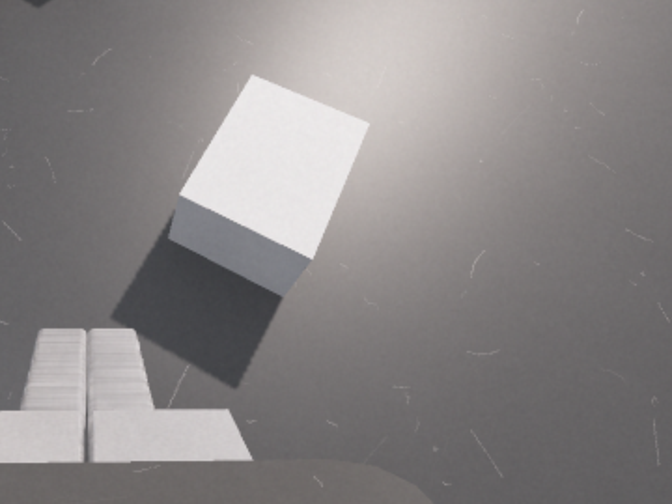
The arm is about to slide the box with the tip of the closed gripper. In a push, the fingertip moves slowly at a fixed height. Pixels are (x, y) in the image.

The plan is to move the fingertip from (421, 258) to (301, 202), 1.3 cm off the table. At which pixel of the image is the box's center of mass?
(267, 181)

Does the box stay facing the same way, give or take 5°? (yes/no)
yes
